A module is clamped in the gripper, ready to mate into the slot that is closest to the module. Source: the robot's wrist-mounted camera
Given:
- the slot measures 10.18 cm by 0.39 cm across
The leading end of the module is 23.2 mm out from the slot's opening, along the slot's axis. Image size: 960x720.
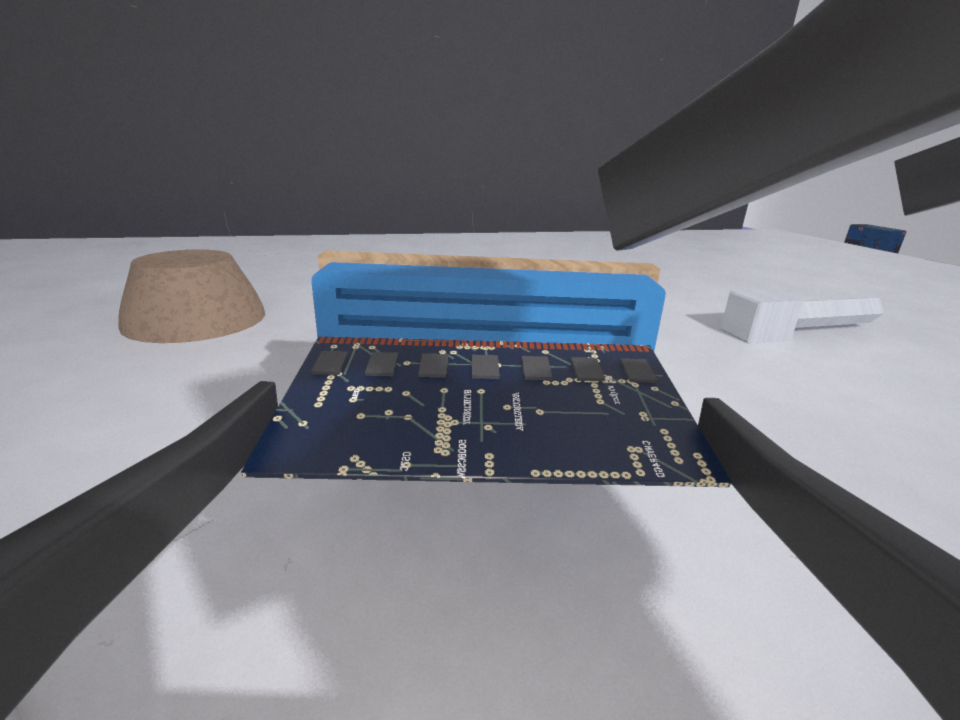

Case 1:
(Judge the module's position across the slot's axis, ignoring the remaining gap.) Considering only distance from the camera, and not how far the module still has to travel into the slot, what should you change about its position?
Move it farther from the camera

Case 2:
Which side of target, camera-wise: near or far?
Near.

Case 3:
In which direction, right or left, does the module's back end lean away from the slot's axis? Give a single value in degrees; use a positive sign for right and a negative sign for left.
1

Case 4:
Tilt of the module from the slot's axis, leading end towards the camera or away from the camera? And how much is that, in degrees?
towards, 8°

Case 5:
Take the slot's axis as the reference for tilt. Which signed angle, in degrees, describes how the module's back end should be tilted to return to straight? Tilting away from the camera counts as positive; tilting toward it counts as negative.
-8°

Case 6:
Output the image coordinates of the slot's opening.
(484, 325)

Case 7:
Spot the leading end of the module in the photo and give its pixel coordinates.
(485, 342)

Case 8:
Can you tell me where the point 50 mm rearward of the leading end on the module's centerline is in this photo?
(488, 460)

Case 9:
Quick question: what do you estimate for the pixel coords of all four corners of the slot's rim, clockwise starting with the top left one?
(339, 314), (630, 325), (628, 336), (340, 324)

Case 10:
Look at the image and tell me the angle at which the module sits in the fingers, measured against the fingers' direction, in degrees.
12°

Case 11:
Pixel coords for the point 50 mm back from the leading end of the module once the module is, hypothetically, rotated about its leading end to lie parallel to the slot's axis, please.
(483, 433)

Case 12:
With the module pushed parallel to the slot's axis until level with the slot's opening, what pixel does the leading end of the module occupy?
(485, 317)
